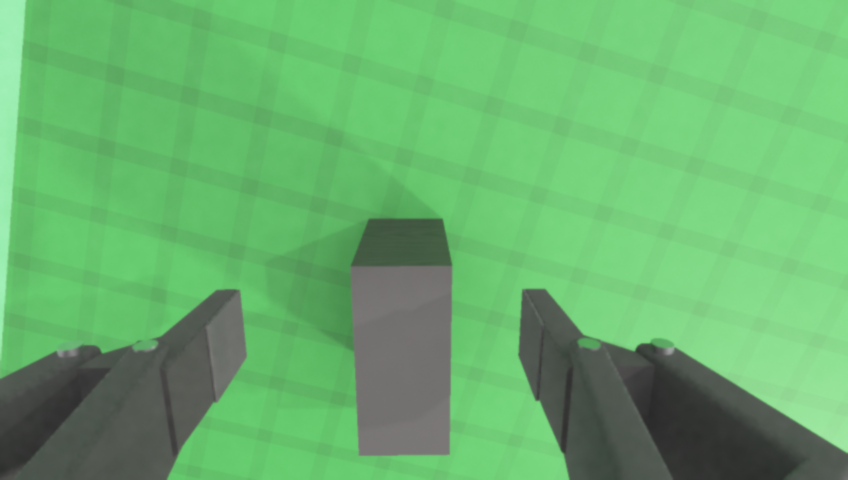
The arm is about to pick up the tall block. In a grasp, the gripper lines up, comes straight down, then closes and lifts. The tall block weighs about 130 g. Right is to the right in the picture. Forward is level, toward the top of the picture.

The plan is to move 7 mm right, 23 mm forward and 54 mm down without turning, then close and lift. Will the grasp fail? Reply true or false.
true

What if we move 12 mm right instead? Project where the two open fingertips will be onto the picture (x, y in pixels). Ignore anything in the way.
[285, 323] and [560, 322]

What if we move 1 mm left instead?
[241, 323] and [516, 322]
